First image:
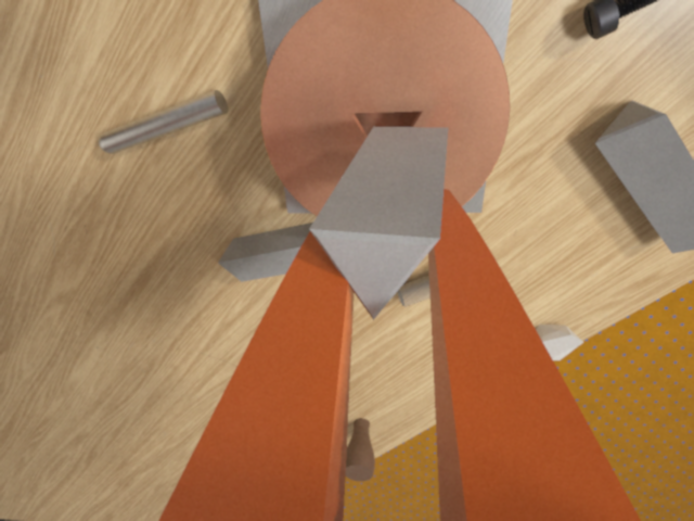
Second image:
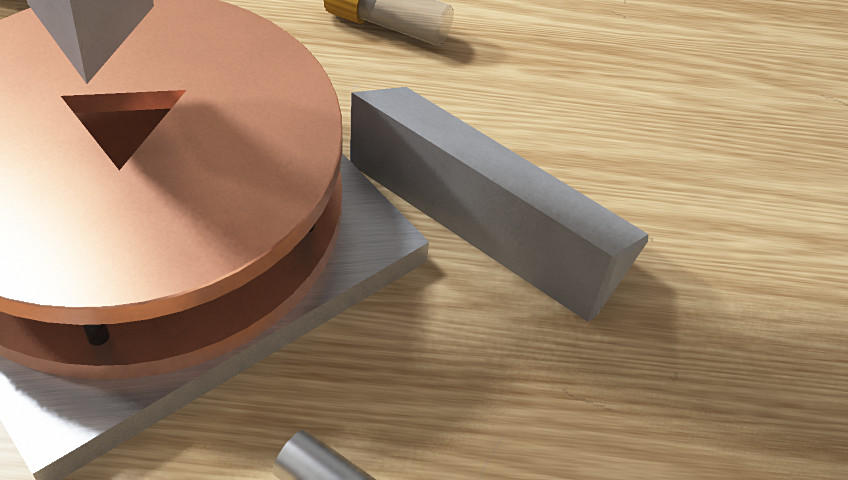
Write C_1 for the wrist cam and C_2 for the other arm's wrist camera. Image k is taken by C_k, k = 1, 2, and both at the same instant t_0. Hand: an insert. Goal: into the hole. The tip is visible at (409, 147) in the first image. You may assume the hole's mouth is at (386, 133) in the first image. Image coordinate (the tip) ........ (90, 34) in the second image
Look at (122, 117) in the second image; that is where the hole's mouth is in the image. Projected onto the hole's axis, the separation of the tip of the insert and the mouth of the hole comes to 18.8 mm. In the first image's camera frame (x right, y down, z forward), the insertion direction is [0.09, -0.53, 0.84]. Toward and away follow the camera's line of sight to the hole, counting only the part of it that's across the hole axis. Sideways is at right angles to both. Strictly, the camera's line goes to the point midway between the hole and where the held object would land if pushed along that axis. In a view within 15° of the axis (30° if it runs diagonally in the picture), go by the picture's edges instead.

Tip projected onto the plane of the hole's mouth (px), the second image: (106, 95)

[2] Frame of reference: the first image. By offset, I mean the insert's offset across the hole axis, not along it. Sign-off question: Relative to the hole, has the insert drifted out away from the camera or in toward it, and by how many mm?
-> Out away from the camera, 1.2 mm
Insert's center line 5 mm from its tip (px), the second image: (87, 18)
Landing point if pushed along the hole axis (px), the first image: (407, 133)
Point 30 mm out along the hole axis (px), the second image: (97, 16)

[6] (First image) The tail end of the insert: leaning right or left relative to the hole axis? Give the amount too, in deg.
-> Left, 8 deg
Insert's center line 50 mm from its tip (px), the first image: (392, 201)
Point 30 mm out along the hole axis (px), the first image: (385, 155)

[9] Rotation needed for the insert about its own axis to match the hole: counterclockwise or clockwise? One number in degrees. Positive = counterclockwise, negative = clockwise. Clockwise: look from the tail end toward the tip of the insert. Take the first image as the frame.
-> 0
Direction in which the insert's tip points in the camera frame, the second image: [-0.16, 0.53, 0.83]
